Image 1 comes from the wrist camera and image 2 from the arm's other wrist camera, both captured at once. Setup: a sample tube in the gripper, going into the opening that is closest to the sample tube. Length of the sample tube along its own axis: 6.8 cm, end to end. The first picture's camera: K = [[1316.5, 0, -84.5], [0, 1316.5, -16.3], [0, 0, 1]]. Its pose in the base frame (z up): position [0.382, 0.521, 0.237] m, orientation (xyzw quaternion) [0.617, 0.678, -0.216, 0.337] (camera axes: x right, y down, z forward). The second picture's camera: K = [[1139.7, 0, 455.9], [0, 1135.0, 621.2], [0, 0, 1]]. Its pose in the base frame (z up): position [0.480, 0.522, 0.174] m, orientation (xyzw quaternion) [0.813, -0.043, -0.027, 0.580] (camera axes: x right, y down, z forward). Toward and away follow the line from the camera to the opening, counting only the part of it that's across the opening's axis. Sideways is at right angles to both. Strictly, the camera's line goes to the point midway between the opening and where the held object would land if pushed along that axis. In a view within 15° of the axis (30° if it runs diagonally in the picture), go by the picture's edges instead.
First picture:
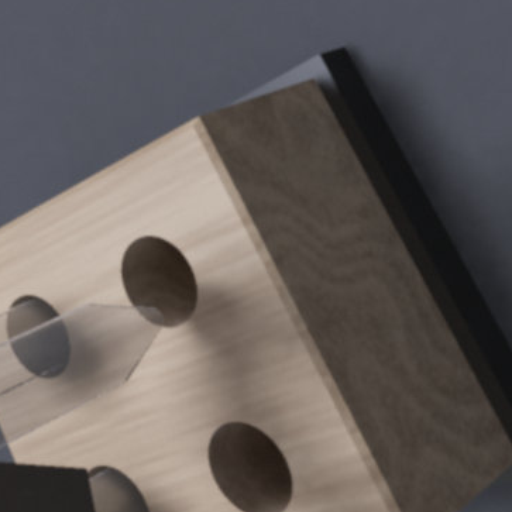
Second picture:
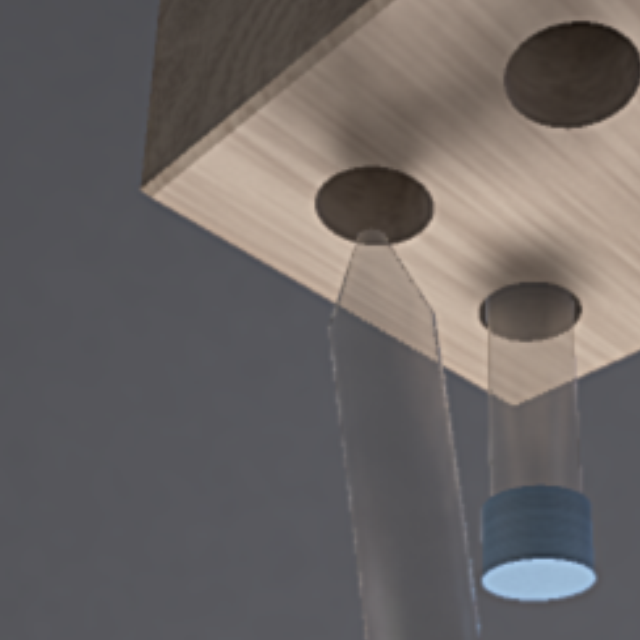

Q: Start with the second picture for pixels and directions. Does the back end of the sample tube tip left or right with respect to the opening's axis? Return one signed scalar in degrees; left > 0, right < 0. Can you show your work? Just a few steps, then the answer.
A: Tip at (370, 236)
30 mm back along its center line: (405, 501)
If it were straight, that would be at (365, 489)
The difference has a component of 41.3 px right
At about 10.0 px/mm, that's 41.3 / 10.0 = 4.1 mm
Its back end leans asin(4.1 / 30) = 8° that way, so its tip points left
Answer: -8
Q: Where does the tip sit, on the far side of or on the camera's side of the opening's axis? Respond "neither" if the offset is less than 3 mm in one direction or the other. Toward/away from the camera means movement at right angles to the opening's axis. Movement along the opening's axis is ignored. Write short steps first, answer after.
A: The second picture: tip at (370, 236), opening at (374, 208)
The first picture: tip at (156, 317), opening at (158, 281)
Let g be the gap along the axis, d the offset away from the second picture's camera, and s the offset to the right in the second picture
s ≈ -0.4 mm
In the second picture it looks 2.9 mm out along the axis: 0.78 g + 0.63 d = 2.9
In the first picture it looks 4.3 mm across the axis (down is positive): -0.74 d + 0.68 s = 4.3
Solving: g = 8.7 mm, d = -6.2 mm
Answer: Camera's side
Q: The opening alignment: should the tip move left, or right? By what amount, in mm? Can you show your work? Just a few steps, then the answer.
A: Tip at (370, 236), opening at (374, 208)
Gap along the axis ≈ 8.7 mm
Pushed straight in, it lands at (372, 170)
Its miss has a component of 3.5 px left
Scale that way ≈ 8.95 px/mm
Offset = 3.5 / 8.95 = 0.4 mm
Answer: 0.4 mm right
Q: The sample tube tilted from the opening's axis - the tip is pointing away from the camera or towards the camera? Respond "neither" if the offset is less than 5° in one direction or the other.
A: Towards
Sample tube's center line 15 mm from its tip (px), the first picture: (76, 357)
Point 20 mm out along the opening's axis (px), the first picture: (70, 322)
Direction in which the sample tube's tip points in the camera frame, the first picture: [0.81, -0.21, 0.55]
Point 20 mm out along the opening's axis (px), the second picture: (371, 359)
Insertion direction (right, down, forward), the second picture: [-0.01, -0.95, 0.33]
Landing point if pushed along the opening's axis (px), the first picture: (193, 299)
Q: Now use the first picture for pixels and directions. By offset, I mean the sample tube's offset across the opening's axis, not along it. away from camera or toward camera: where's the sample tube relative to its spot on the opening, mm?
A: toward camera, 4.4 mm
